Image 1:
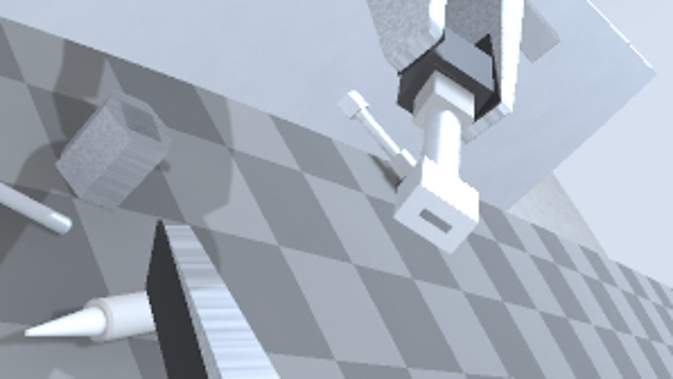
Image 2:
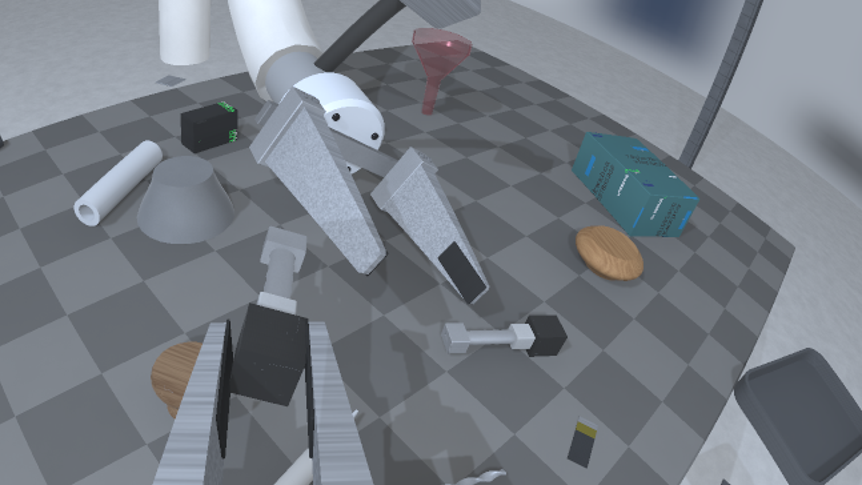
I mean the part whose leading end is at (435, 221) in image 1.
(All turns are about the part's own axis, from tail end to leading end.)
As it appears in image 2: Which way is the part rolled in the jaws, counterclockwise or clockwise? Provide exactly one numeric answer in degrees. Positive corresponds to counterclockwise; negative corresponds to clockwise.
-16
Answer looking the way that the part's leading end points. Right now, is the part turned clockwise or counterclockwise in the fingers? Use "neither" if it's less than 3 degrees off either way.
Clockwise
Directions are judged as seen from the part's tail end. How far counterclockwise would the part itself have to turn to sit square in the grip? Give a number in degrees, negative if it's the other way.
16
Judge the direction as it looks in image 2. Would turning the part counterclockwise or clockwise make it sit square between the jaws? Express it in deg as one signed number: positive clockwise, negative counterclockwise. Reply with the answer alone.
-16
